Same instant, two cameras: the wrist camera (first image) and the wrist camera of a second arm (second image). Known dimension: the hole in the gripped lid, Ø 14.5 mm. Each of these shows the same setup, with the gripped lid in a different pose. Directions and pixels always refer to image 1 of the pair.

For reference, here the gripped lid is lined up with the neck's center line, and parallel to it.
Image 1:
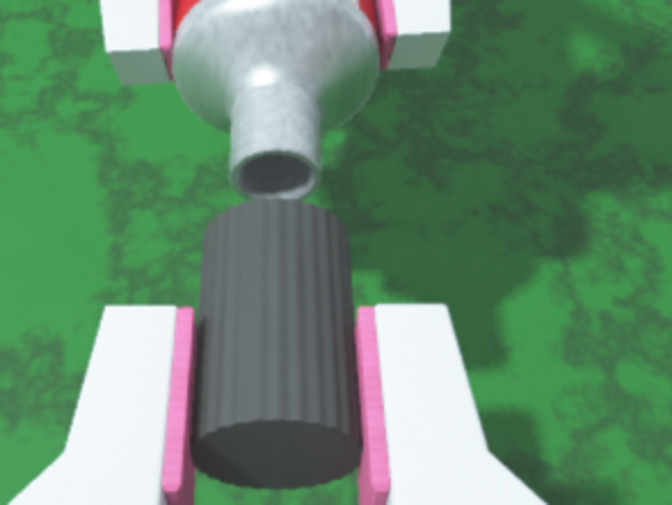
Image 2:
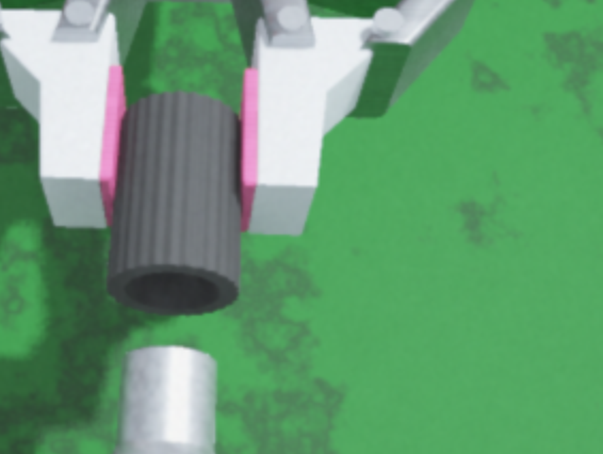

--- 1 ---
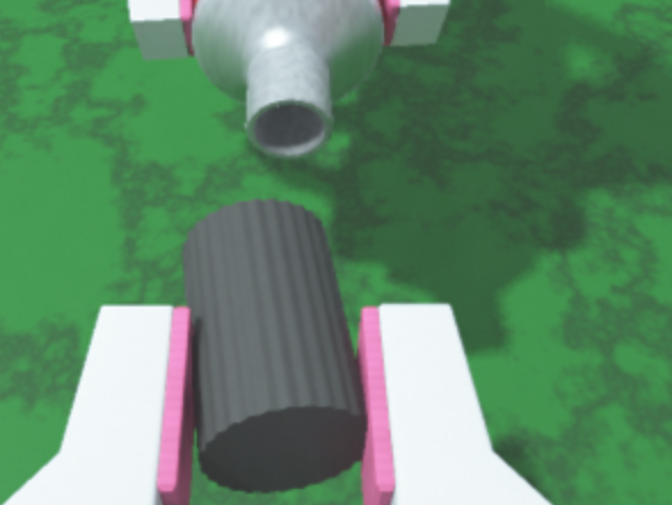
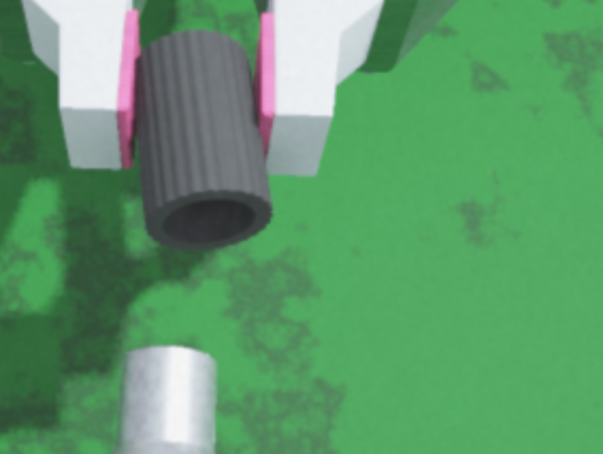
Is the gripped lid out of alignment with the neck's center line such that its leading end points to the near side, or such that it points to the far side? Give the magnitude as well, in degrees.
0.3° to the far side
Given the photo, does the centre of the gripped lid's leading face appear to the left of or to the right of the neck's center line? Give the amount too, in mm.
5.1 mm left
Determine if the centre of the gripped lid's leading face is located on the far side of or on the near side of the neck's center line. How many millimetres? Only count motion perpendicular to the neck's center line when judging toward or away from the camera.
0.0 mm
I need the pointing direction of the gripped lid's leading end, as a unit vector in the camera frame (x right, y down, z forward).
[-0.14, -0.64, 0.76]

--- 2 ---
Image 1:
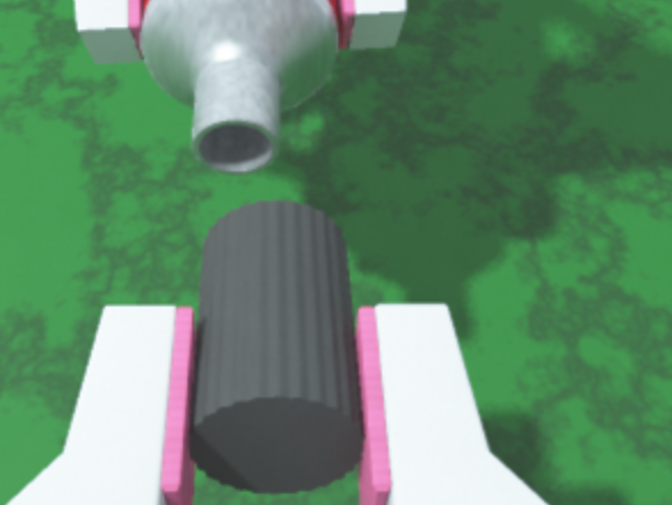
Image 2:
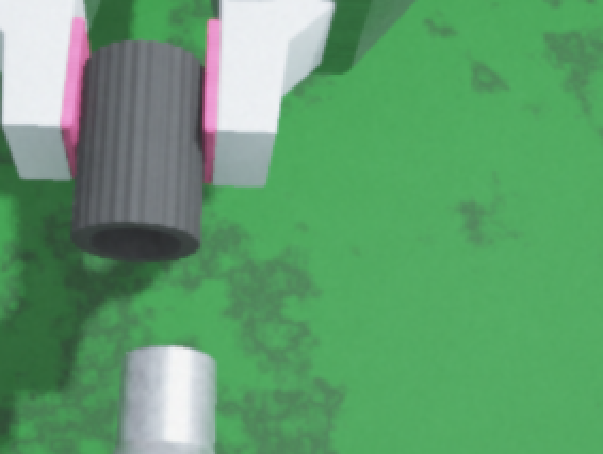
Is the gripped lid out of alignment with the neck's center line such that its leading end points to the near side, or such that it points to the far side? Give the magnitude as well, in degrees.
8.1° to the far side
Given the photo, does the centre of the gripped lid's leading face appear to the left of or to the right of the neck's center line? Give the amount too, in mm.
6.1 mm right
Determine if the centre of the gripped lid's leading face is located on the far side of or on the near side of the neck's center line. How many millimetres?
0.3 mm to the near side
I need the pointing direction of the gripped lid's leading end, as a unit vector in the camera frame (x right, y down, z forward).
[-0.01, -0.58, 0.81]
